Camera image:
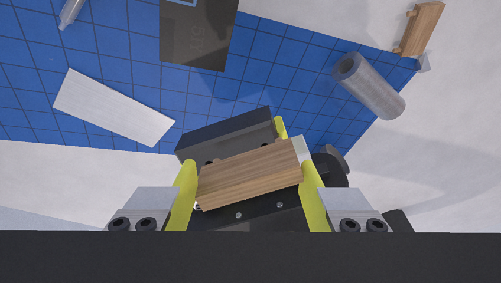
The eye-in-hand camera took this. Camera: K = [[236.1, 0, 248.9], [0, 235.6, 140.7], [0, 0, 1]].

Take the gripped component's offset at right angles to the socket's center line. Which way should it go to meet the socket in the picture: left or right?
Left
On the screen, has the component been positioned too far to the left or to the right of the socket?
It has been positioned too far to the right.
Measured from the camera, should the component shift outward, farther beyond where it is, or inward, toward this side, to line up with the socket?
Outward
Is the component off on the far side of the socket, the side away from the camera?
No
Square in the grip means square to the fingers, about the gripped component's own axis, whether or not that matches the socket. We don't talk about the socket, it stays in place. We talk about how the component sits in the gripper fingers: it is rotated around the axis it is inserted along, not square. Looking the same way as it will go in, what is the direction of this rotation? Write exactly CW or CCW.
CCW
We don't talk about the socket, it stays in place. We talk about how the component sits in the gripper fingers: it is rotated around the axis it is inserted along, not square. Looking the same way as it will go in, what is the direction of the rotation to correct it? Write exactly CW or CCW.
CW
